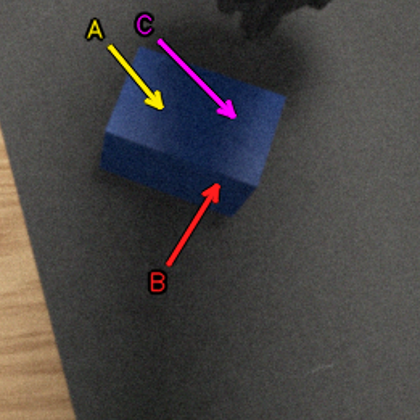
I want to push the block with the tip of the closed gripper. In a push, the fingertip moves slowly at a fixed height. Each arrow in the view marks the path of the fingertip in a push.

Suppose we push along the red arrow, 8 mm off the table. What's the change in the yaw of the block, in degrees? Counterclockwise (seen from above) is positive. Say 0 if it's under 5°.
26
